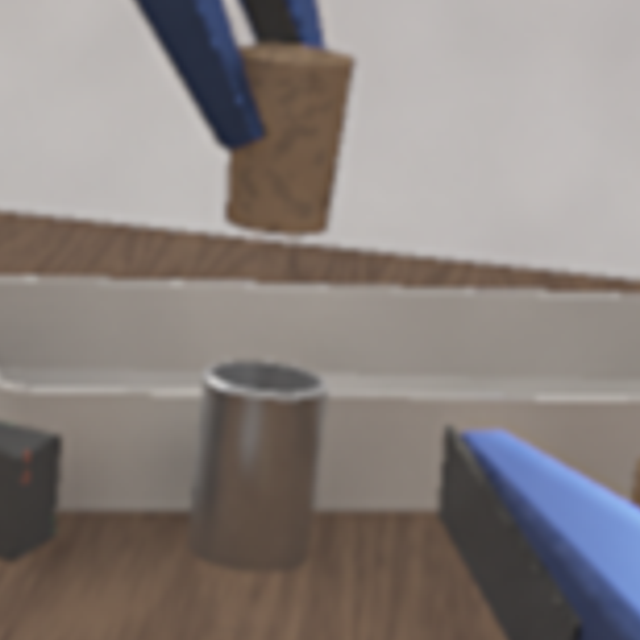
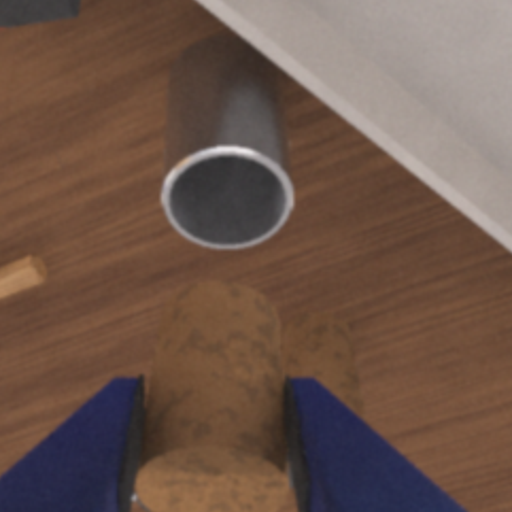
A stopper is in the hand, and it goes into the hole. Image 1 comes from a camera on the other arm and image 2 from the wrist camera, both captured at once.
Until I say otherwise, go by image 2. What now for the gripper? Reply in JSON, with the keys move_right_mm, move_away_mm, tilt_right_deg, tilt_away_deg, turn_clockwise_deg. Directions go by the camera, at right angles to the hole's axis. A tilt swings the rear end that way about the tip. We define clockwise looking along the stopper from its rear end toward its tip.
{"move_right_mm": 1.4, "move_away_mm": 0.6, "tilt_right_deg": 2, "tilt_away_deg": -1, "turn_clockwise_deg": 0}
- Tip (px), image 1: [276, 223]
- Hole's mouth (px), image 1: [266, 377]
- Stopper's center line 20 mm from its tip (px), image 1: [288, 112]
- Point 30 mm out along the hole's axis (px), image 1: [283, 216]
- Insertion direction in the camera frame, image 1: [-0.07, 0.95, 0.29]
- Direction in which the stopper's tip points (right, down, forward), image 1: [-0.07, 0.94, 0.33]
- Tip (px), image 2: [219, 322]
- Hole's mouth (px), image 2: [227, 202]
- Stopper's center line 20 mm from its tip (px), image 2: [214, 428]
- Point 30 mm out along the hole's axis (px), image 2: [229, 330]
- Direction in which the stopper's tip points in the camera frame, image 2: [0.02, -0.78, 0.63]
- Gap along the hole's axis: 28.7 mm
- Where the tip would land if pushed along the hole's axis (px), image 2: [219, 199]
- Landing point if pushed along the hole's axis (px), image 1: [259, 377]
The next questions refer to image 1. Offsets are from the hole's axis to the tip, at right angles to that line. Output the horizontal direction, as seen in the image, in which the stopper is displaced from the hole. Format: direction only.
left
